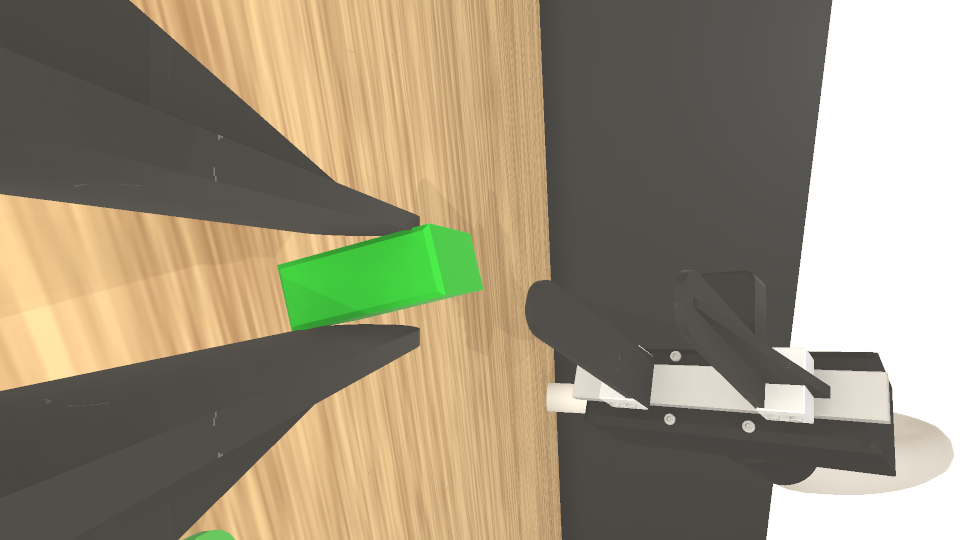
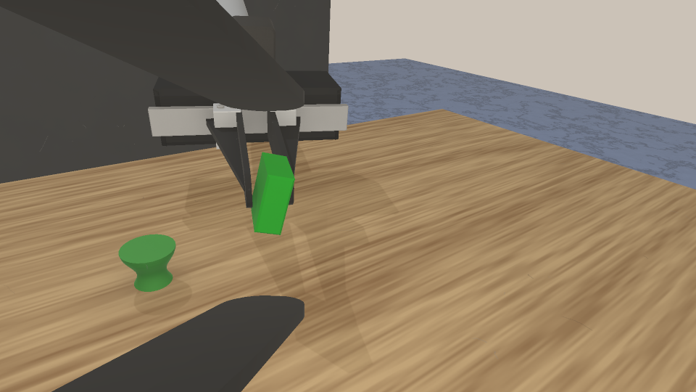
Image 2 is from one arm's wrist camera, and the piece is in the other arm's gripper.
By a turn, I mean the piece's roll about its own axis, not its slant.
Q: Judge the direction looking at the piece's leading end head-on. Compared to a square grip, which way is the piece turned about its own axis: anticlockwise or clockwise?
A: Clockwise
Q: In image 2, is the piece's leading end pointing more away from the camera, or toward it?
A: Toward
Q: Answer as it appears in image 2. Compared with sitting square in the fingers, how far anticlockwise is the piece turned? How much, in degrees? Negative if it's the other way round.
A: -14
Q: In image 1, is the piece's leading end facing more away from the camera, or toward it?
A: Away
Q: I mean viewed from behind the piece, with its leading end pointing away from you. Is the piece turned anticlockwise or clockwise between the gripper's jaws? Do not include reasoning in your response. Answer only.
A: Anticlockwise
